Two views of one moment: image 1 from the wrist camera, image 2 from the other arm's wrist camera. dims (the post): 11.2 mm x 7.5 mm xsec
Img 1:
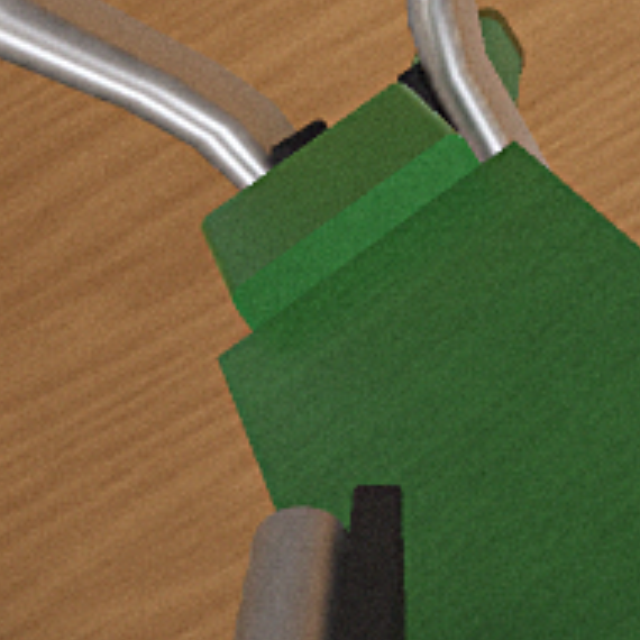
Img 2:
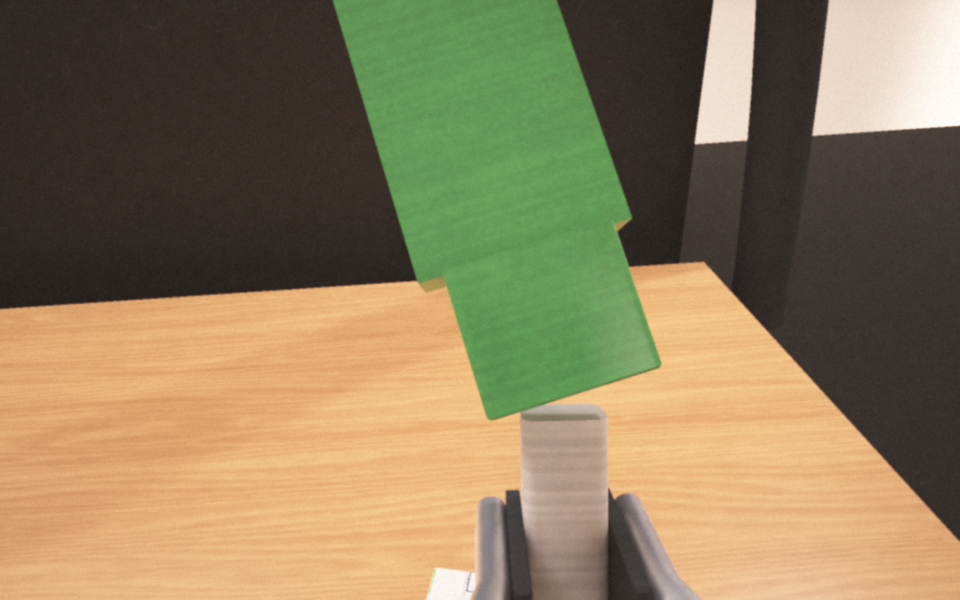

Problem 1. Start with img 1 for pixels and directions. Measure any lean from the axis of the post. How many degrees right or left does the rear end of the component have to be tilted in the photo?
19° left.
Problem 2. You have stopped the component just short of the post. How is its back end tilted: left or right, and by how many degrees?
Right, 19°
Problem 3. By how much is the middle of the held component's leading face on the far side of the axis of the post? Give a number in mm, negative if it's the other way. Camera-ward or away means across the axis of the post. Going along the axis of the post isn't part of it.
-7
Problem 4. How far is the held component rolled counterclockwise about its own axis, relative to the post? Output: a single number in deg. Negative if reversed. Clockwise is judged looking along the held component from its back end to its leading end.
2
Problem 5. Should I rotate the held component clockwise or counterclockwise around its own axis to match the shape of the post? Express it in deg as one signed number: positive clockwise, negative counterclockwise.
2
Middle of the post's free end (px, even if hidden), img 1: (404, 302)
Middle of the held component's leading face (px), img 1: (352, 225)
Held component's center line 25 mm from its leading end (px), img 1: (434, 340)
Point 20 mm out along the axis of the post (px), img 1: (379, 397)
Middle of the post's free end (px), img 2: (562, 411)
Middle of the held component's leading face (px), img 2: (564, 389)
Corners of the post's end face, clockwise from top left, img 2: (518, 405), (597, 403), (610, 419), (522, 421)
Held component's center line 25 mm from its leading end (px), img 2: (501, 191)
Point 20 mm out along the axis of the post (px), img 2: (560, 263)
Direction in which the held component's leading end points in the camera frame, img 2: [0.30, 0.95, -0.10]
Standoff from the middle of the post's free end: 5 mm
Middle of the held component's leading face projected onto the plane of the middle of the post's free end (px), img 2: (565, 434)
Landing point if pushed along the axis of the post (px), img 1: (360, 206)
